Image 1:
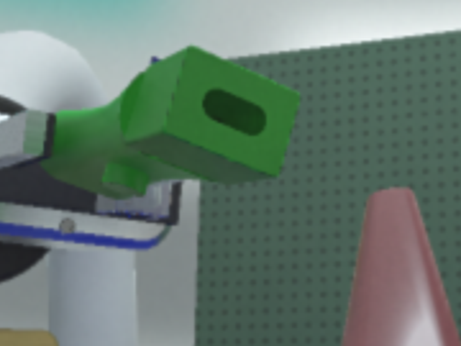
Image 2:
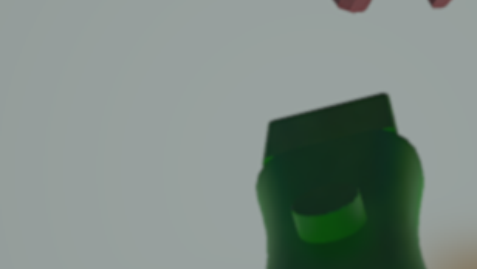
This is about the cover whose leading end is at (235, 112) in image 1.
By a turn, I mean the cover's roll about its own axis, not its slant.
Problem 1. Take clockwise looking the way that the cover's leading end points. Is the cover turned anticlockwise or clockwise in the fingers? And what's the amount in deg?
anticlockwise, 11°
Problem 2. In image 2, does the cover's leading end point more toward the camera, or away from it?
away
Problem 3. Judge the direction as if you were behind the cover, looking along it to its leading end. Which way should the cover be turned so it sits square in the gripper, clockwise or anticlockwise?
clockwise
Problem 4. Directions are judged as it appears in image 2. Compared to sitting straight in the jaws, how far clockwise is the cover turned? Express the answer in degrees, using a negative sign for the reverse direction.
-11
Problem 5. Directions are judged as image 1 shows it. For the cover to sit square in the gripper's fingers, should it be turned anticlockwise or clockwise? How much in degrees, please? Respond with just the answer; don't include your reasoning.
anticlockwise, 11°
